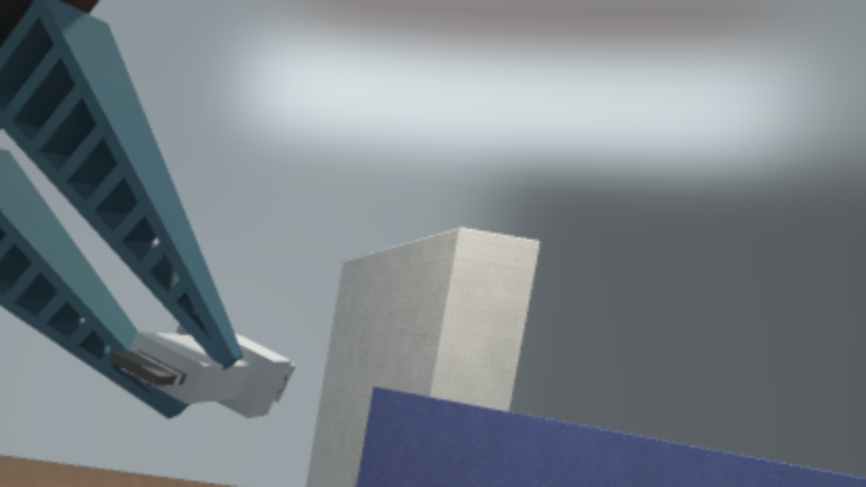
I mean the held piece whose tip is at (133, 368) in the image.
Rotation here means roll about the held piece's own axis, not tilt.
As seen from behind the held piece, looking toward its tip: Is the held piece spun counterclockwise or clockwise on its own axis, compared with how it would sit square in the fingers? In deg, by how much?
clockwise, 25.0°
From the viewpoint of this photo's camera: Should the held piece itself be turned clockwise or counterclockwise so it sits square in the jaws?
clockwise
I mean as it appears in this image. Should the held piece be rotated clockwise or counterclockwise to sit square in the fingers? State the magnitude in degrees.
clockwise, 25.0°
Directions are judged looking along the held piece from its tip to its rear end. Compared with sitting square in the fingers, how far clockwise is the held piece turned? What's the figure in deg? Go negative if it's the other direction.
-25.0
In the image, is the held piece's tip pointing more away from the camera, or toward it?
toward
